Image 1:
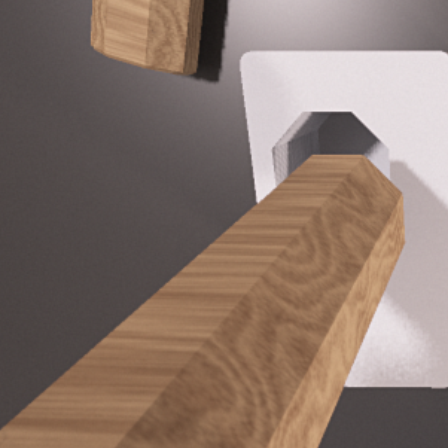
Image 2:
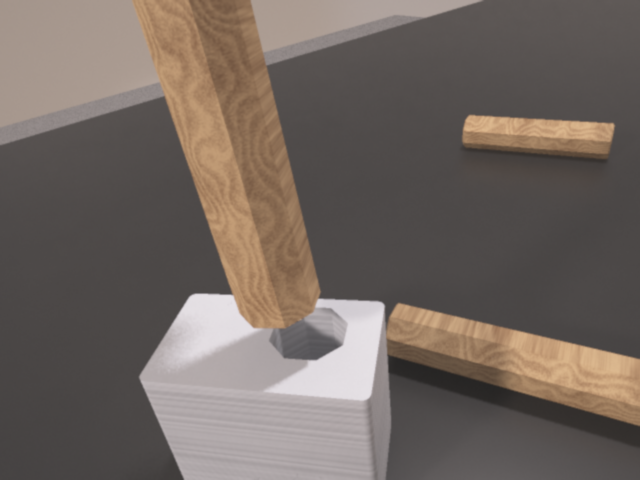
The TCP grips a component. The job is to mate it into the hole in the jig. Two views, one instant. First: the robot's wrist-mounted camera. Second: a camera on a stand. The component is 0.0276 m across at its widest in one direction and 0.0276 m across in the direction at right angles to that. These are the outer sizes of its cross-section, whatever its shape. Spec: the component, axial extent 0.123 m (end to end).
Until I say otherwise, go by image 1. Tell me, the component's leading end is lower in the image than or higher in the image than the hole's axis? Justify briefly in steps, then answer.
Tip at x=345, y=216, hole at x=332, y=174
Gap along the axis ≈ 18.0 mm
Pushed straight in, it lands at x=357, y=202
Its miss has a component of 27.6 px toward the bottom of the picture
Scale that way ≈ 4.14 px/mm
Offset = 27.6 / 4.14 = 6.7 mm
Final answer: lower
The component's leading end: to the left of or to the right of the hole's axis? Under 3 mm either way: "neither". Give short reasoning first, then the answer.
Tip at x=345, y=216, hole at x=332, y=174
Gap along the axis ≈ 18.0 mm
Pushed straight in, it lands at x=357, y=202
Its miss has a component of 23.5 px to the right
Scale that way ≈ 3.97 px/mm
Offset = 23.5 / 3.97 = 5.9 mm
Final answer: right
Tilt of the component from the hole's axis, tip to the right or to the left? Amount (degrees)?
right, 2 degrees
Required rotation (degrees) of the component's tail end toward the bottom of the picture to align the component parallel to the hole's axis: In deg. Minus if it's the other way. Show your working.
Tip at x=345, y=216
50 mm back along its center line: x=284, y=300
If it were straight, that would be at x=293, y=274
The difference has a component of 26.4 px toward the bottom of the picture
At about 5.76 px/mm, that's 26.4 / 5.76 = 4.6 mm
Its tail end leans asin(4.6 / 50) = 5° that way, so its tip points toward the top of the picture
Final answer: -5
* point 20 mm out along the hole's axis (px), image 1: x=315, y=187
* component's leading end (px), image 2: x=280, y=305
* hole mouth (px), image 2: x=308, y=331
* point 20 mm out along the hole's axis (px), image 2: x=301, y=291
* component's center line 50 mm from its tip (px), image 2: x=243, y=177
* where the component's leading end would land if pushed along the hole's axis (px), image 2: x=288, y=341
